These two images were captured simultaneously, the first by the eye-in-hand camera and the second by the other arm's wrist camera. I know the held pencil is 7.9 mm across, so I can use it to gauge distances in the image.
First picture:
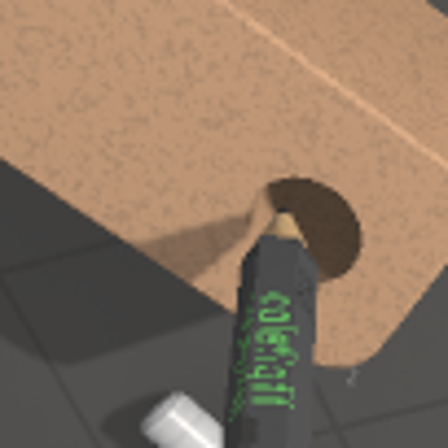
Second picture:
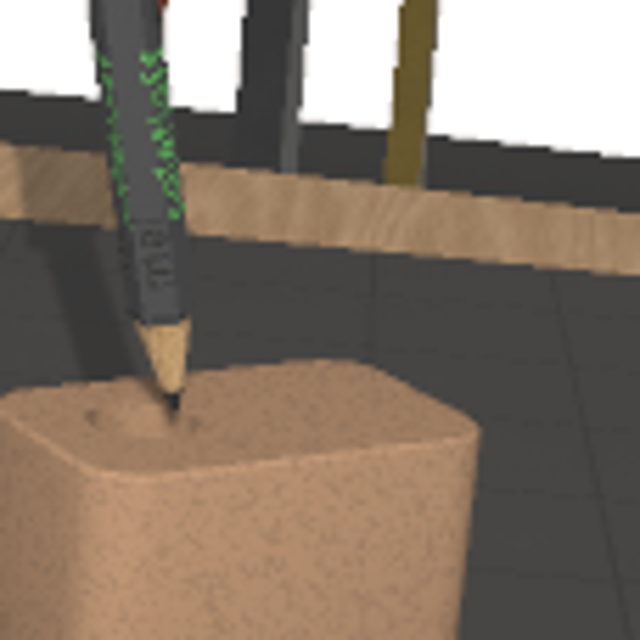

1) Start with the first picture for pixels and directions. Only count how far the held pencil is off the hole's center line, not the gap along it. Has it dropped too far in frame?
No
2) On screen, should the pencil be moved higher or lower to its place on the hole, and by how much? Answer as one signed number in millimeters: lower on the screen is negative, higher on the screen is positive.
-3 mm
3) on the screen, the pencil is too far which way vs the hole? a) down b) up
b
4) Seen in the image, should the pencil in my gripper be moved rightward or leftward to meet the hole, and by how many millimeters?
Rightward, 1 mm
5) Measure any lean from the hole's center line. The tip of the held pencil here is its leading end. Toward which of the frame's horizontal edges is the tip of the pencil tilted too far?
Toward the top edge
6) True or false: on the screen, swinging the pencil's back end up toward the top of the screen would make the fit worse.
False
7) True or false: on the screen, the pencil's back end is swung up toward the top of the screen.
False
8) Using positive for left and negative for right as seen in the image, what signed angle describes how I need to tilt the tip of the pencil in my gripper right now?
-13°
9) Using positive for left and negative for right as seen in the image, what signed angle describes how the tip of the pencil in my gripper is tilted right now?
13°
